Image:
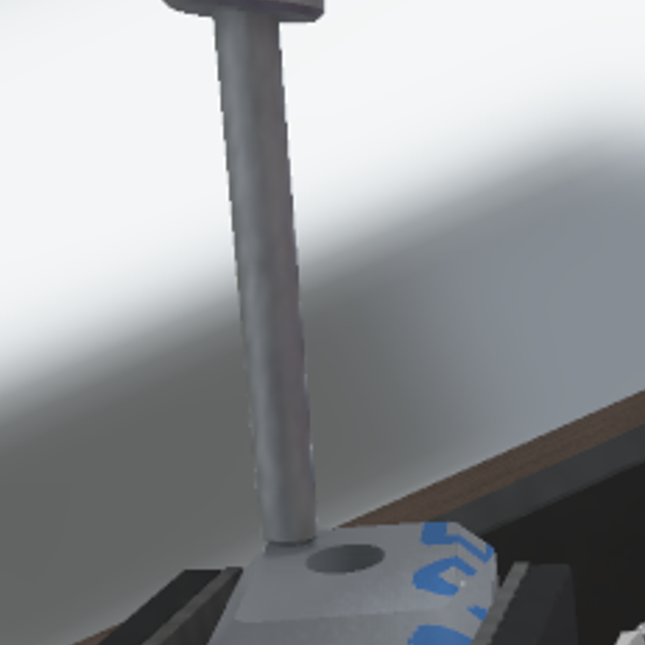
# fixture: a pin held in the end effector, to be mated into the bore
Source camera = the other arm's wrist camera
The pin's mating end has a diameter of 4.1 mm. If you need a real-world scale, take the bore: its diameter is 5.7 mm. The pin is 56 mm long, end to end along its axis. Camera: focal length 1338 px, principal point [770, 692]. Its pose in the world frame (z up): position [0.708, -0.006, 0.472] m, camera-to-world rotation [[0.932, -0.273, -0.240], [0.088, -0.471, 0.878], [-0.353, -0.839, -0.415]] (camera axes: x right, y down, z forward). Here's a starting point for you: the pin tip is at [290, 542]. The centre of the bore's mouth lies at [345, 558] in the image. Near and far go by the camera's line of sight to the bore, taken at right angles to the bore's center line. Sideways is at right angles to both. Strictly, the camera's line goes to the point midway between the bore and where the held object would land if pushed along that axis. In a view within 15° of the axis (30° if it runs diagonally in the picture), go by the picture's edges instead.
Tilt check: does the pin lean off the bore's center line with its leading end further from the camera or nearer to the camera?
nearer
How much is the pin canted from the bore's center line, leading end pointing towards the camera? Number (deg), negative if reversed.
6
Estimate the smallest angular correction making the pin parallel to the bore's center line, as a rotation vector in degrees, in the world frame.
[8, -2, -3]
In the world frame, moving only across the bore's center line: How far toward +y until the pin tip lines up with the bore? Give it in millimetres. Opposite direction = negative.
-2.0
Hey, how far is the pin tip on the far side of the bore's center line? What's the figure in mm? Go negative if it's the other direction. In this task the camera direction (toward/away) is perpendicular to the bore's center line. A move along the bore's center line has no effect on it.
4.0
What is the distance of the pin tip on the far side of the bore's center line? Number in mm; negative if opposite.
4.0
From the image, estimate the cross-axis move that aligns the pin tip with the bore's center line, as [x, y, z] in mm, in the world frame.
[4.7, -2.0, -1.7]
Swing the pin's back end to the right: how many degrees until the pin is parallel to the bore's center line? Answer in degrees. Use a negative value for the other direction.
-6
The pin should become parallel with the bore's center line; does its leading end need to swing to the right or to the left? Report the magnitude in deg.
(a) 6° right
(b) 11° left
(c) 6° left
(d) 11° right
a
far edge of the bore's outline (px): [342, 545]
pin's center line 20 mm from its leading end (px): [267, 265]
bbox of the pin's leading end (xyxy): [269, 537, 311, 547]
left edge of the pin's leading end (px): [269, 543]
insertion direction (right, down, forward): [0.01, 0.88, 0.47]
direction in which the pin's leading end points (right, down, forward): [-0.04, 0.94, 0.35]
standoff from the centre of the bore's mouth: 0.4 mm
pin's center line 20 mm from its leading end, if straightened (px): [237, 269]
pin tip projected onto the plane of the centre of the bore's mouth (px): [291, 546]
